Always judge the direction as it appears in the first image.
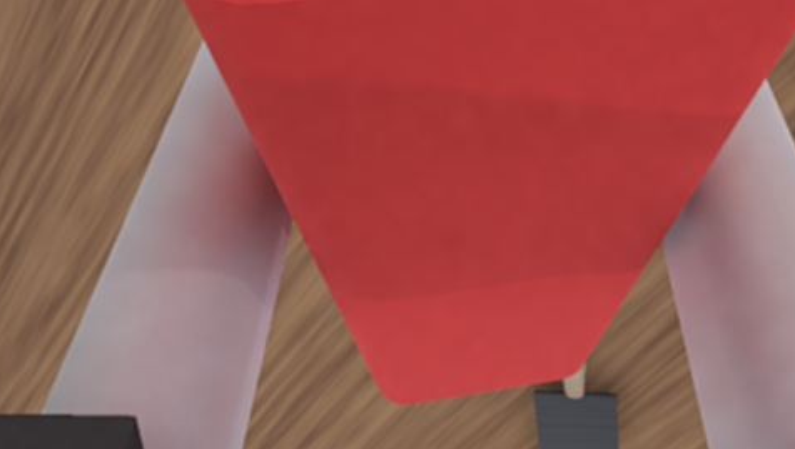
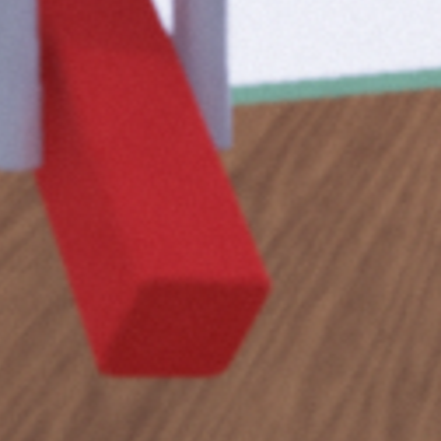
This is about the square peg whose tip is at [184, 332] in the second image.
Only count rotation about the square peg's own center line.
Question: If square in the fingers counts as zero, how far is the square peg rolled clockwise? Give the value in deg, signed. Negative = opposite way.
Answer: -9.5
